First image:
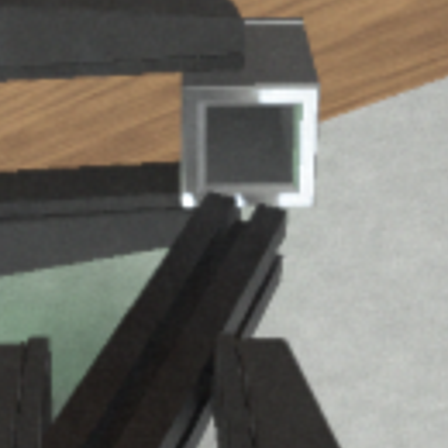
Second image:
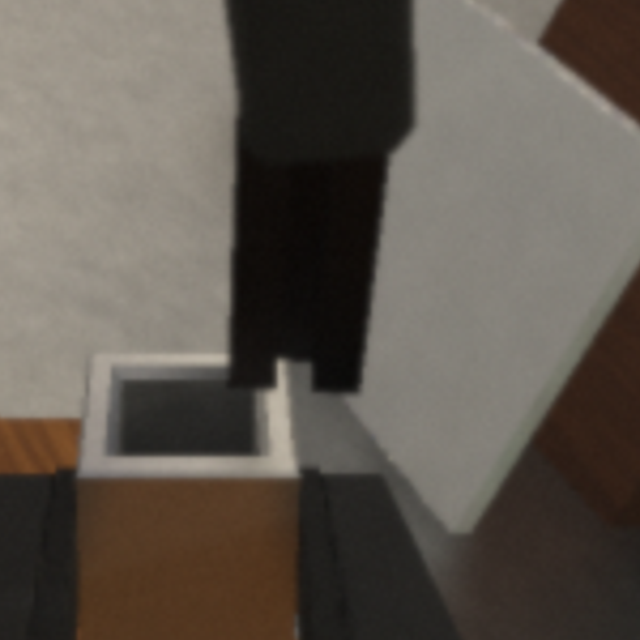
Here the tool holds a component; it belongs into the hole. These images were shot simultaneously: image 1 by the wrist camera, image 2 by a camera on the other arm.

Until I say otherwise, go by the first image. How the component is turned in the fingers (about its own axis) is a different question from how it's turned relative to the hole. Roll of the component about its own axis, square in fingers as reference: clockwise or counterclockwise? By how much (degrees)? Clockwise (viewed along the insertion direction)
3° clockwise

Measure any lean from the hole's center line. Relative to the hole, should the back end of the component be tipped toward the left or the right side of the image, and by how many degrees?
Toward the right side, 19 degrees

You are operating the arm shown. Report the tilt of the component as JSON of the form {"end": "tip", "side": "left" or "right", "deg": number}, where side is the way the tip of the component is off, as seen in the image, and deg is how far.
{"end": "tip", "side": "right", "deg": 19}

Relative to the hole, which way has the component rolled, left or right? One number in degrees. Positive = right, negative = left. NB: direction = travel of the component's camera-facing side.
4

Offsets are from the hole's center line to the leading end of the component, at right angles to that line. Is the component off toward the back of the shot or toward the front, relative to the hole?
Toward the back

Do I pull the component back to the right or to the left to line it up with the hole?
right

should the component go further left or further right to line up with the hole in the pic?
further right
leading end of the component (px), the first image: (244, 235)
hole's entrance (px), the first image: (249, 148)
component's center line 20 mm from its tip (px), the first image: (191, 327)
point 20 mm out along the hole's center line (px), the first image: (259, 232)
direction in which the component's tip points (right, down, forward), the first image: [0.37, -0.35, 0.86]
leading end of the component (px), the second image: (294, 339)
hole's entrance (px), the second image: (187, 408)
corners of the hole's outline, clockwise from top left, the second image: (121, 370), (254, 370), (260, 450), (115, 450)
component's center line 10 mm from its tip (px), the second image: (301, 252)
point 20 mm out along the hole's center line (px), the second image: (187, 183)
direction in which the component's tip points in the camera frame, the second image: [0.00, 0.74, 0.67]
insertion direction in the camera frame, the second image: [0.00, 0.92, 0.38]
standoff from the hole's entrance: 7.0 mm
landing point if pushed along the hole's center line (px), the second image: (291, 415)
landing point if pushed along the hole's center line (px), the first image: (241, 207)
